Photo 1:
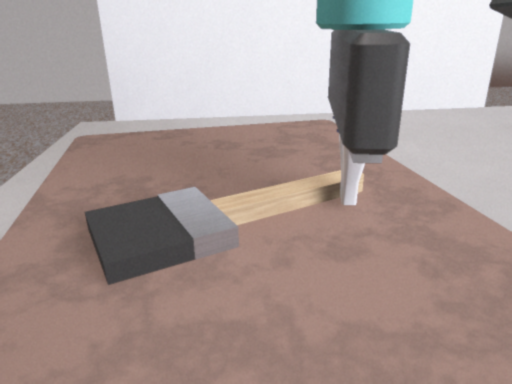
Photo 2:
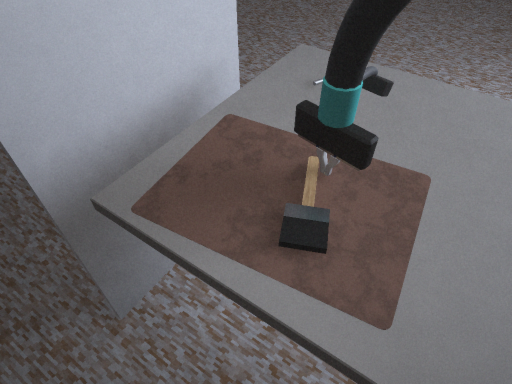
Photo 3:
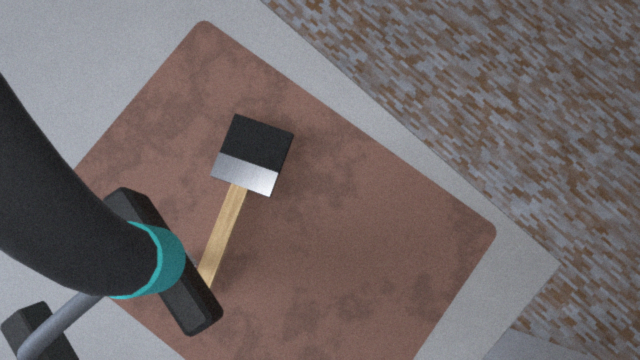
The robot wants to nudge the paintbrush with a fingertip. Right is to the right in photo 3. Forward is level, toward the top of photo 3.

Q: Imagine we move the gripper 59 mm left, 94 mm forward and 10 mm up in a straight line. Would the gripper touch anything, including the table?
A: No.
